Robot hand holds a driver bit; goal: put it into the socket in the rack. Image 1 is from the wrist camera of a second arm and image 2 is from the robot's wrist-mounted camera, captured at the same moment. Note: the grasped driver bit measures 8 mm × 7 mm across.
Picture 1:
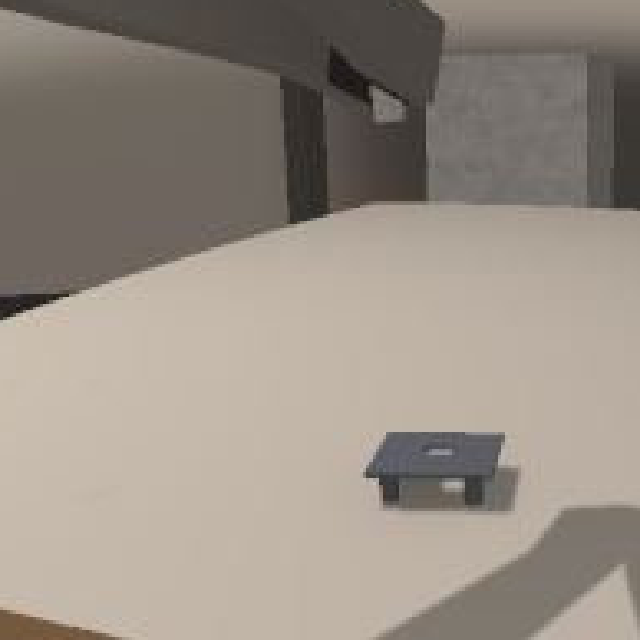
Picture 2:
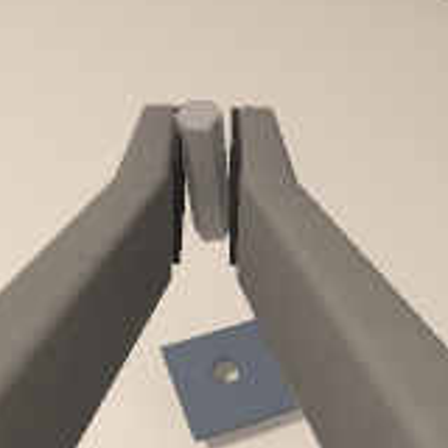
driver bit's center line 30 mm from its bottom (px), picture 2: (199, 125)
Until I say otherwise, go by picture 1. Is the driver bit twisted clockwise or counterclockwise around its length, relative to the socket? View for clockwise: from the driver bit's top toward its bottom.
clockwise
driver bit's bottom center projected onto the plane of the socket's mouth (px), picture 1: (403, 458)
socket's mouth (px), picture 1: (440, 448)
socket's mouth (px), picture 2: (226, 369)
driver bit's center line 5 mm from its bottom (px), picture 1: (387, 101)
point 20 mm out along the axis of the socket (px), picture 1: (438, 376)
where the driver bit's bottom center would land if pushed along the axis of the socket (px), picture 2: (209, 401)
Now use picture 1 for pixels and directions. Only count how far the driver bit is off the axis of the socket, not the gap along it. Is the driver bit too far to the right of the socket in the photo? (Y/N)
N
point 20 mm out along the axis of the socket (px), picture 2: (228, 339)
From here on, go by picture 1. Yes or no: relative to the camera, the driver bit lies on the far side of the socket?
No
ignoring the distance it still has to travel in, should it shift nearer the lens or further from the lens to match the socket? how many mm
further from the lens, 7.0 mm
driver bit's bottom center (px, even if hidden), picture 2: (214, 228)
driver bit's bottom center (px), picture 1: (390, 121)
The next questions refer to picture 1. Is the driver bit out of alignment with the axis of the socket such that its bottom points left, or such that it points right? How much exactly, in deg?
right, 6°
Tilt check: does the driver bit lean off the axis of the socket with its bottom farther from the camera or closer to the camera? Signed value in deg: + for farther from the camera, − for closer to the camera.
-1
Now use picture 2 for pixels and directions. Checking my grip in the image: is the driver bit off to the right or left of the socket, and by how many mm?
Left, 4.6 mm
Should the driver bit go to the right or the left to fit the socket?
It should go to the right.
